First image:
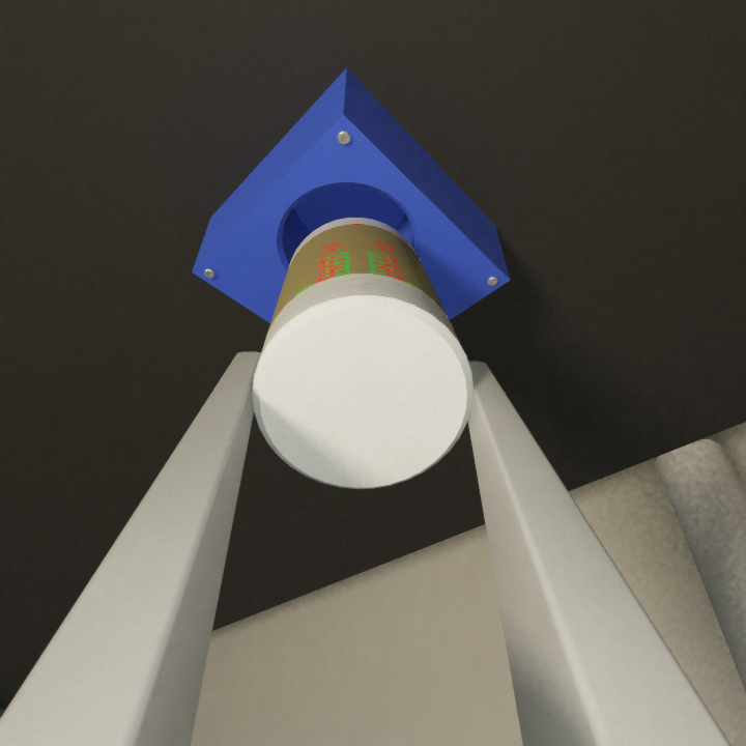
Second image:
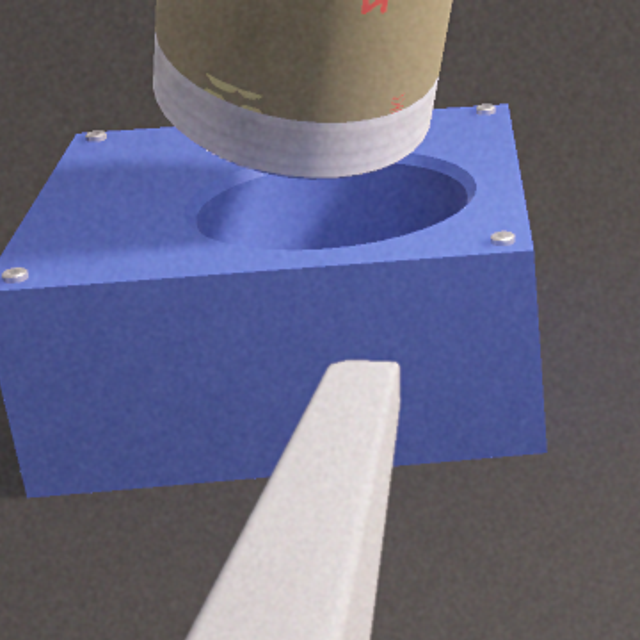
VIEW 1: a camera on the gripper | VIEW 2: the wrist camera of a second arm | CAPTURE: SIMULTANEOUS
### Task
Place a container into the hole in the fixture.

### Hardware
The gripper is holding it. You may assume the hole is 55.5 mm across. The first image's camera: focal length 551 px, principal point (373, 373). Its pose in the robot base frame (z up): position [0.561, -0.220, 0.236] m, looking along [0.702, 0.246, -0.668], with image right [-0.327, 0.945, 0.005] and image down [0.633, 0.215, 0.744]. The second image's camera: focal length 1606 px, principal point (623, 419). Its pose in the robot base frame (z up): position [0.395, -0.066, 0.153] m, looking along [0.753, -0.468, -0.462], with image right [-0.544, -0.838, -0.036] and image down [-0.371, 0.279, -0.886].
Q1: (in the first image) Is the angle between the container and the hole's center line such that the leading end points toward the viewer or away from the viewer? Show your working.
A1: If it were straight, the container would be seen about 39° from end-on
It's seen about 17° from end-on
Its tail end leans 39 - 17 = 22° toward the viewer, so its leading end points away from the viewer
So: Away
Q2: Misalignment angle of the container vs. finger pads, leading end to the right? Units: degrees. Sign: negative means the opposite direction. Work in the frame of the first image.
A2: -1
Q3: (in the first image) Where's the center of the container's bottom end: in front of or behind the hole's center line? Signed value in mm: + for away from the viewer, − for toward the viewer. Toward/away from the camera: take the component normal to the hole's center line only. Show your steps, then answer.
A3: The first image: leading end at (355, 285), hole at (348, 248)
The second image: leading end at (294, 103), hole at (332, 196)
Let g be the gap along the axis, d the offset away from the first image's camera, and s the offset to the right in the first image
s ≈ 3.5 mm
In the first image it looks 14.6 mm out along the axis: 0.58 g + 0.82 d - 0.01 s = 14.6
In the second image it looks 19.1 mm out along the axis: 0.95 g + 0.26 d - 0.2 s = 19.1
Solving: g = 19.8 mm, d = 3.9 mm
So: +3.9
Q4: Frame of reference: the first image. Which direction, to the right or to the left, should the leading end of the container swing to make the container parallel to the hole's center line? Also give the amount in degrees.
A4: 1 deg right
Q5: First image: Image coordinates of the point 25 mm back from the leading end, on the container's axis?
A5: (357, 306)
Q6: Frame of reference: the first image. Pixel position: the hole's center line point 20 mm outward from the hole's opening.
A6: (347, 278)
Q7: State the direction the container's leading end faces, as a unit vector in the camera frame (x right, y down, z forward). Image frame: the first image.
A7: [-0.05, -0.44, 0.90]
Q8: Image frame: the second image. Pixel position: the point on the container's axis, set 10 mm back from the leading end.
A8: (298, 60)
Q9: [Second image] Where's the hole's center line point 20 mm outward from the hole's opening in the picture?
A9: (320, 101)
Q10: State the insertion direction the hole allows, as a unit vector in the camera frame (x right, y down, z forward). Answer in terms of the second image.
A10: [0.04, 0.89, 0.46]
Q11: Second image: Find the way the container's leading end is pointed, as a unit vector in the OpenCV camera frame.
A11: [-0.23, 0.71, 0.67]
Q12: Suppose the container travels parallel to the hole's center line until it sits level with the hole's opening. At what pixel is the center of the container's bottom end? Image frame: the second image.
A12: (306, 197)
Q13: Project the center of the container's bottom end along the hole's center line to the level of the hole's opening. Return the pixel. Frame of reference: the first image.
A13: (356, 256)
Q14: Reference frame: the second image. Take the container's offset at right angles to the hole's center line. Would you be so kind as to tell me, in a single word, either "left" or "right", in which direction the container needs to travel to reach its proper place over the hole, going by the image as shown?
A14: right
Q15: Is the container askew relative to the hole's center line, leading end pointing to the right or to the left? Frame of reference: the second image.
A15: Left
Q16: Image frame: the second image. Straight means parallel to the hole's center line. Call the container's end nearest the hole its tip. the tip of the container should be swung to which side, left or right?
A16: right
